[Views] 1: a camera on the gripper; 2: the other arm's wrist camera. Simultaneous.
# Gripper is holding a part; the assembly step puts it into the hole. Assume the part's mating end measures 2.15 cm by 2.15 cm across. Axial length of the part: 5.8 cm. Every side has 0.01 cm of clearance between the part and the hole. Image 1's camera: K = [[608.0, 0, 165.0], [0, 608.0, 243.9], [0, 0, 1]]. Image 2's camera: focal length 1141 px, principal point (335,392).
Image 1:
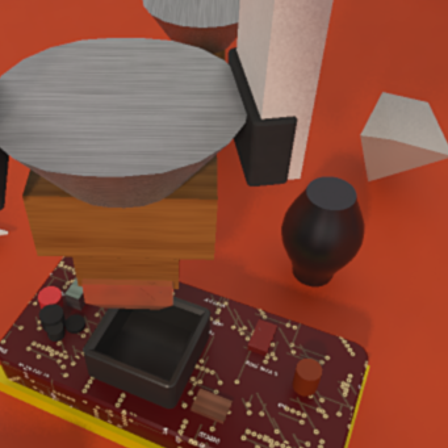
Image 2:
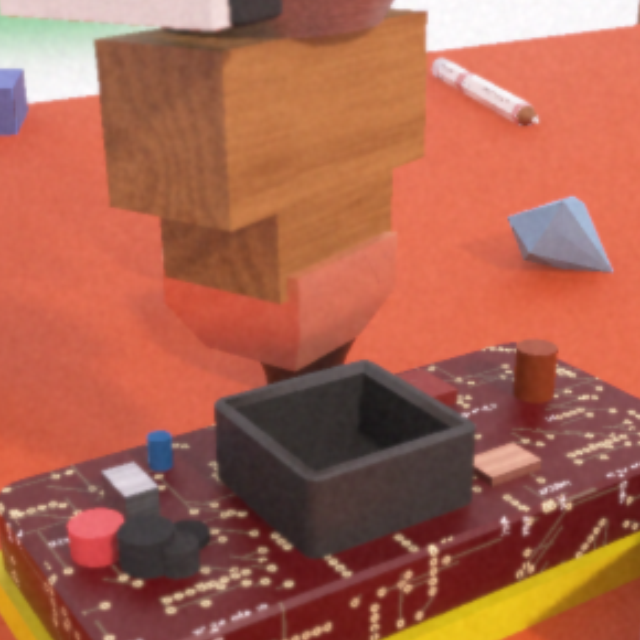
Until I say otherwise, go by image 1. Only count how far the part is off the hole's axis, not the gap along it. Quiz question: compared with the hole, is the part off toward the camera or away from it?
Away from it
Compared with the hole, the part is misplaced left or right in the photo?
Left
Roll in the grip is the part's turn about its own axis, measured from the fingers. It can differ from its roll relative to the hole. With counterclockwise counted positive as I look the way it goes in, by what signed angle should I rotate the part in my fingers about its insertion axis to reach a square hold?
9°
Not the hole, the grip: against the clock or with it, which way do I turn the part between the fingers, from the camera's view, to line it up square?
against
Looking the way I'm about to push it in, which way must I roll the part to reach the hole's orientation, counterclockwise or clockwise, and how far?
Clockwise, 22°.
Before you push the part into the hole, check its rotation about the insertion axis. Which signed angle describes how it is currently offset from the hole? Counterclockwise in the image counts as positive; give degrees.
+22°
